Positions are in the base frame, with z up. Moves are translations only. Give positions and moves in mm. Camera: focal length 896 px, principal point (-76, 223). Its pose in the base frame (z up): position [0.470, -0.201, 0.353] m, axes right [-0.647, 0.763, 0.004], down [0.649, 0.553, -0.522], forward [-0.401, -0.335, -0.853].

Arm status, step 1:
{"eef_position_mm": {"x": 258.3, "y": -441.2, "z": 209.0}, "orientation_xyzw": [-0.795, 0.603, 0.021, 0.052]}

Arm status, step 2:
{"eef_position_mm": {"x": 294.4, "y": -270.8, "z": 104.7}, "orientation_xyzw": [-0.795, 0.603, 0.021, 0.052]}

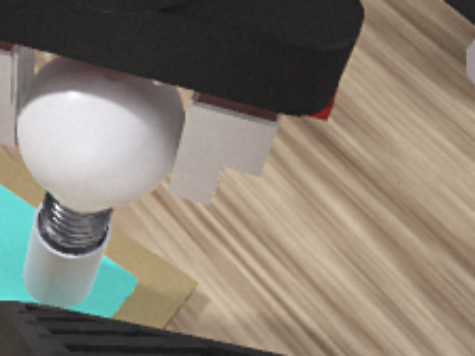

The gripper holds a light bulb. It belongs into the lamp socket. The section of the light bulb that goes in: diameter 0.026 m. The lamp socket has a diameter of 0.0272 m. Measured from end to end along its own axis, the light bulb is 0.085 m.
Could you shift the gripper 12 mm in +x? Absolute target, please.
{"x": 306.4, "y": -270.8, "z": 104.7}
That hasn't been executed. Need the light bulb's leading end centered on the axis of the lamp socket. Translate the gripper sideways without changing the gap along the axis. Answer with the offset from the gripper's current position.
{"x": 0.4, "y": 0.1, "z": 0.0}
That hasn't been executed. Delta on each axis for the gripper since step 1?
{"x": 36.1, "y": 170.4, "z": -104.3}
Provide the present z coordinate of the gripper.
104.7
